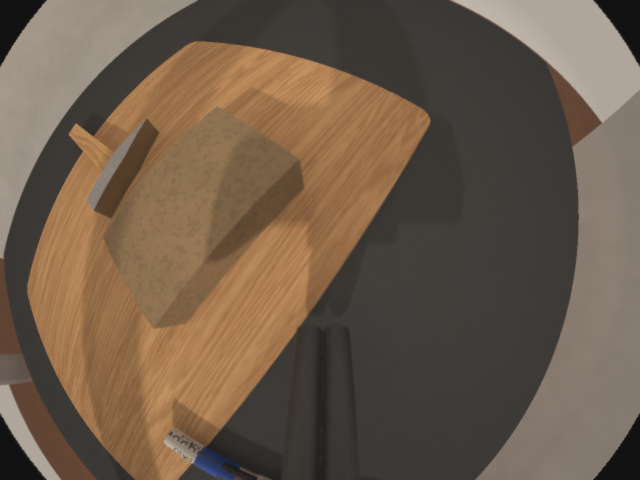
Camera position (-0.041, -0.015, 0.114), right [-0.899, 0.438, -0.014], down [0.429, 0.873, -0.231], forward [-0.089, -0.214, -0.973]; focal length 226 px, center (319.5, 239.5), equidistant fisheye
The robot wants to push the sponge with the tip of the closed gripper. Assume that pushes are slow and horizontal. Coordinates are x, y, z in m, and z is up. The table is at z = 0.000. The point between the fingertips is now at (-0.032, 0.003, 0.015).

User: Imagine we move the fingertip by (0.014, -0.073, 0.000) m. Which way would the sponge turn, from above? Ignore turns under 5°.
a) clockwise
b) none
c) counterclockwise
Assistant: c

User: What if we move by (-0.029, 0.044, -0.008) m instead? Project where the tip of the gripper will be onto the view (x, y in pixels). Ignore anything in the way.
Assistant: (411, 379)

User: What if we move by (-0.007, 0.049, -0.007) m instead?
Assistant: (378, 408)

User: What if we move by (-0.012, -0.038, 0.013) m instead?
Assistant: (307, 243)
